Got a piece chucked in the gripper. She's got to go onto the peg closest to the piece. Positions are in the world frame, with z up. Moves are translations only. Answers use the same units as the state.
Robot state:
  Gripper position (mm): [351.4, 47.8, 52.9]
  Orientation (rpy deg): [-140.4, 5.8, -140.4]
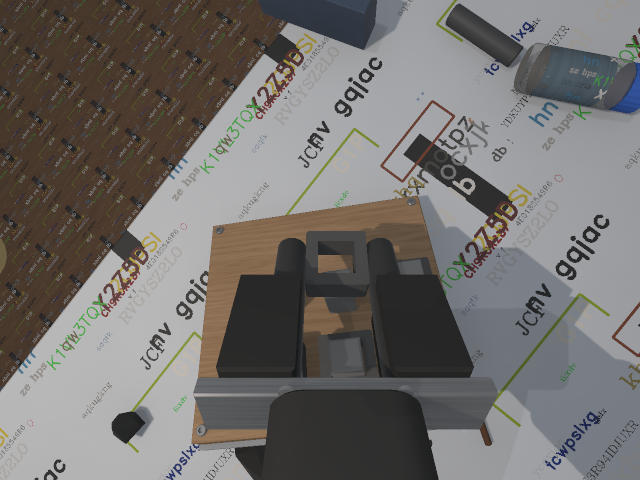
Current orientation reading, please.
[-140.4, 5.8, -140.4]
